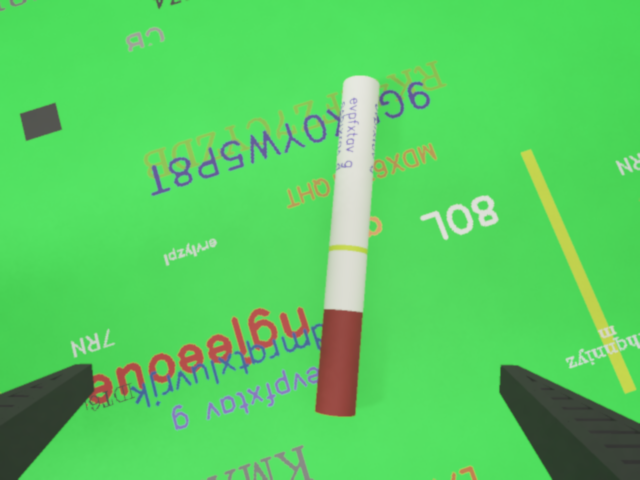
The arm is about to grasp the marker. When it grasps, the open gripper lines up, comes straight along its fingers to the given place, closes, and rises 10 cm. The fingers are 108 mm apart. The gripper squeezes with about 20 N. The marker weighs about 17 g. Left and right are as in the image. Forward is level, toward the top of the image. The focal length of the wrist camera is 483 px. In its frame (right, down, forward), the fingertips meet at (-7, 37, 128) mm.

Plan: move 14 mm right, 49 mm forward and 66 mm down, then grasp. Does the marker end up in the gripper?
Yes.
